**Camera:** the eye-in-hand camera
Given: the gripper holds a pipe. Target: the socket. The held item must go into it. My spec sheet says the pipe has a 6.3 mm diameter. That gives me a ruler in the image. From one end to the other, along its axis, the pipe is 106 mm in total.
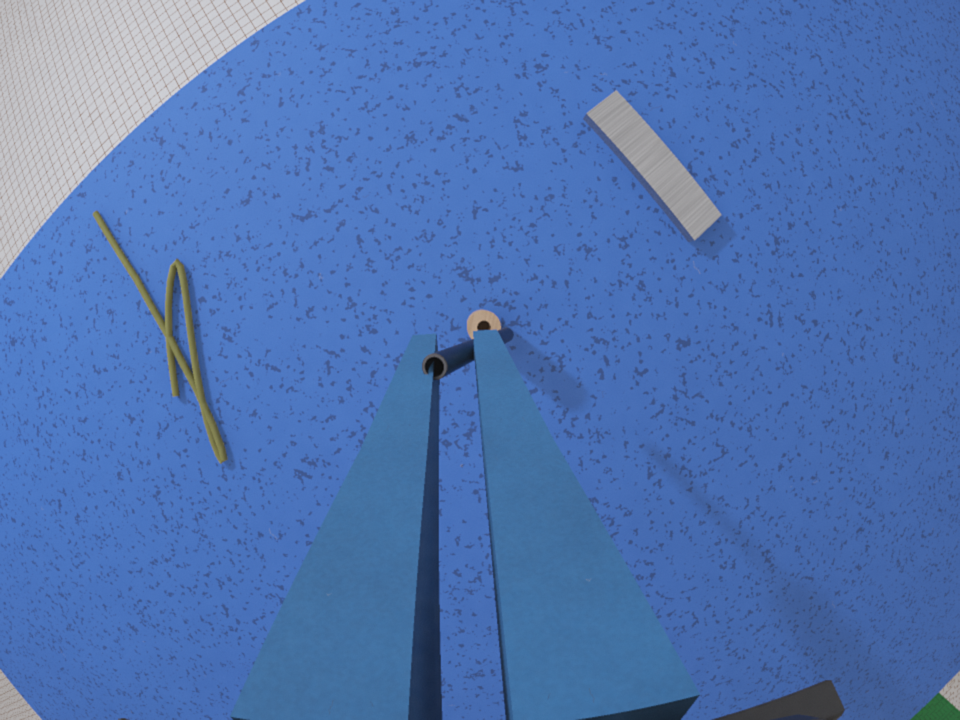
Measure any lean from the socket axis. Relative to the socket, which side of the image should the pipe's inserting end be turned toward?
Left

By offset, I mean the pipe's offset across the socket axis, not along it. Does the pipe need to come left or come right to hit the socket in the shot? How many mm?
Left, 9.1 mm

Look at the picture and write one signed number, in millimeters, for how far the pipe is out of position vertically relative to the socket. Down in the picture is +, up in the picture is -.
+2.2 mm

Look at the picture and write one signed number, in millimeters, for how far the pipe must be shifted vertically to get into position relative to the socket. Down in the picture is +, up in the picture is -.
-2.2 mm

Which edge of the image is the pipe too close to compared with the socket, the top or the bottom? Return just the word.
bottom
